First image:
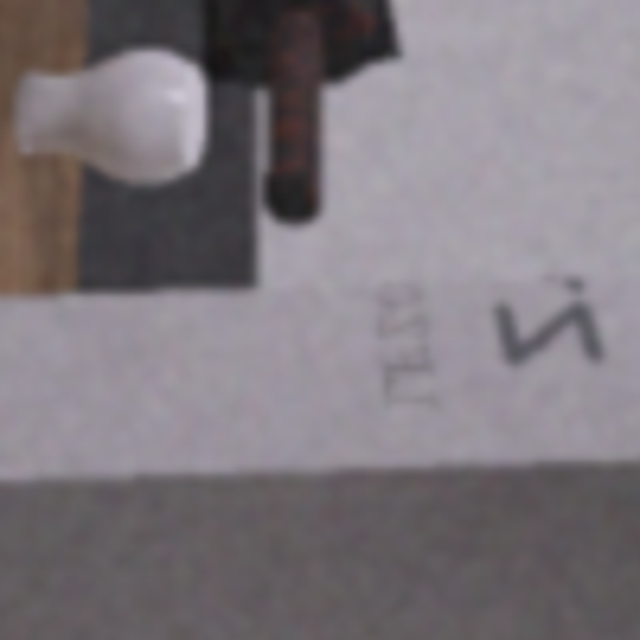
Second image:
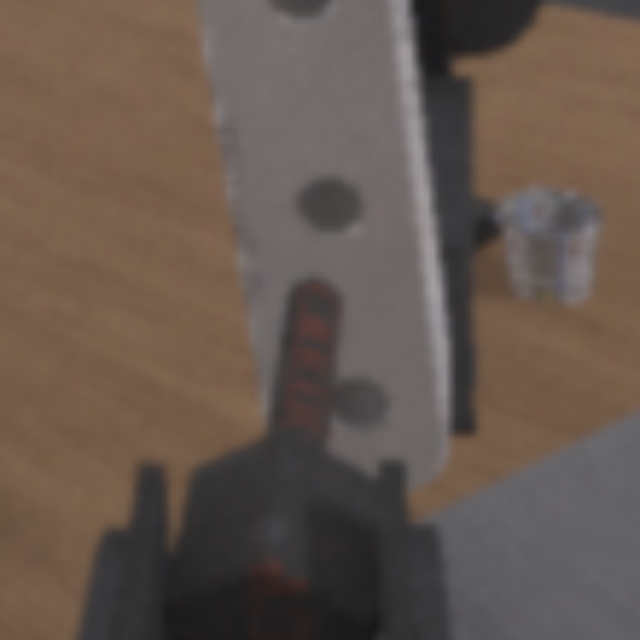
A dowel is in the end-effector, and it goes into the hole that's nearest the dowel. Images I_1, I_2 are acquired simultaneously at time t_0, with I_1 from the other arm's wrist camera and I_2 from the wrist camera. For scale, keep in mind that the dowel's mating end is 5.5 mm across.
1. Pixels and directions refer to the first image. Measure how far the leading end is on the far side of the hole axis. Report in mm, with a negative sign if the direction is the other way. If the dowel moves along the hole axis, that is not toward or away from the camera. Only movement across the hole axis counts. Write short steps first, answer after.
The first image: leading end at (293, 204), hole at (254, 387)
The second image: leading end at (314, 300), hole at (330, 208)
Let g be the gap along the axis, d the offset away from the first image's camera, and s the offset to the right in the first image
s ≈ 3.7 mm
In the first image it looks 14.4 mm out along the axis: 0.73 g - 0.69 d + 0.01 s = 14.4
In the second image it looks -0.5 mm across the axis (right is positive): -0.97 d - 0.23 s = -0.5
Solving: g = 19.3 mm, d = -0.4 mm
=> -0.4
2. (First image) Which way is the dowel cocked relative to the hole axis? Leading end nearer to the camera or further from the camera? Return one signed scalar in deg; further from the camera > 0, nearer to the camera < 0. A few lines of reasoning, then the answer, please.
Leading end at (293, 204)
30 mm back along its center line: (295, 9)
If it were straight, that would be at (284, 10)
The difference has a component of 0.7 px nearer to the camera
At about 7.92 px/mm, that's 0.7 / 7.92 = 0.1 mm
Its tail end leans asin(0.1 / 30) = 0° that way
=> 0
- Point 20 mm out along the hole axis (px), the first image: (252, 204)
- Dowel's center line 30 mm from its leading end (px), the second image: (281, 561)
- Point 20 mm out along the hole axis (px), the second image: (316, 336)
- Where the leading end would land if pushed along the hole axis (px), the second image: (329, 179)
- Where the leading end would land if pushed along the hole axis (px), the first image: (302, 383)
